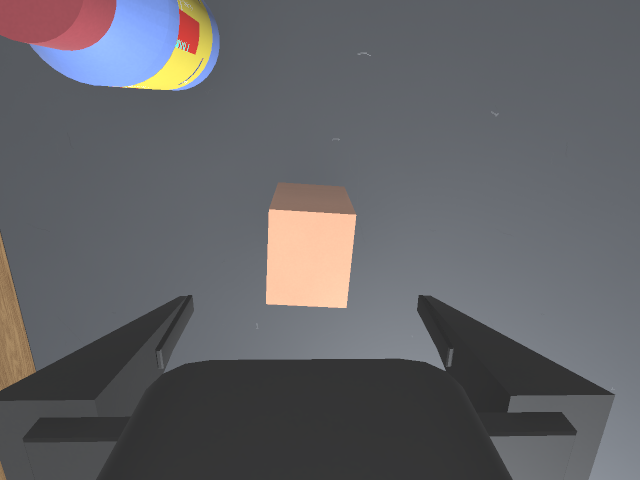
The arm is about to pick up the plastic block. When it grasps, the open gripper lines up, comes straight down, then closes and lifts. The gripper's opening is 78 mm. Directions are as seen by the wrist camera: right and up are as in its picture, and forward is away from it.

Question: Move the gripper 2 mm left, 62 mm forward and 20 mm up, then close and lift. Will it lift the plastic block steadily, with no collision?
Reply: Yes

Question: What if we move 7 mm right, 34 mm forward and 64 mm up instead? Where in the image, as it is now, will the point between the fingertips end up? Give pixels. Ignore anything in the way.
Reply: (324, 143)

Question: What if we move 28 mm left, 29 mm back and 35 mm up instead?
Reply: (202, 193)

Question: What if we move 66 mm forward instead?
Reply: (310, 282)

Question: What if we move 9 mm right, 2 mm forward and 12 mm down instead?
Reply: (333, 334)
